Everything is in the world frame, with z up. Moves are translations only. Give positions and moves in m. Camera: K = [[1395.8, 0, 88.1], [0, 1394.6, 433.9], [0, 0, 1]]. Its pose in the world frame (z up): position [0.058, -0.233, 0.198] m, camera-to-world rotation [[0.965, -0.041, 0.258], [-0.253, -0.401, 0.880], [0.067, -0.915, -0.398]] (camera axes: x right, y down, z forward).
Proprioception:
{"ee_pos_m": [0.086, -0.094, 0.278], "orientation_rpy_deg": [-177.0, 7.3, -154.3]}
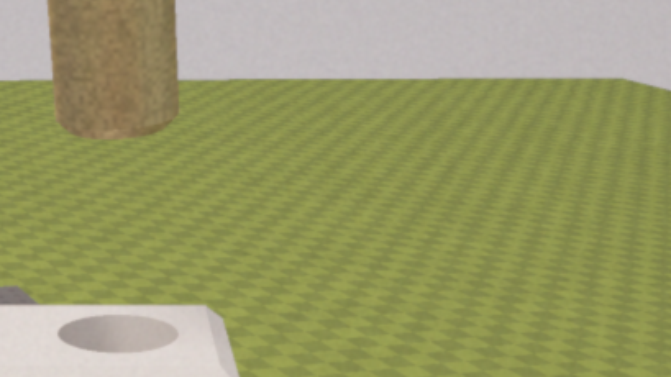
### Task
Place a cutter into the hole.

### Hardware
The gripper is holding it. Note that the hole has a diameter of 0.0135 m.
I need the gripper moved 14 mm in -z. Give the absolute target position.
[0.086, -0.094, 0.264]
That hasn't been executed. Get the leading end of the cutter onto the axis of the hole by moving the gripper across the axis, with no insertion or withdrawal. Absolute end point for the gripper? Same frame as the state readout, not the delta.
[0.086, -0.094, 0.278]
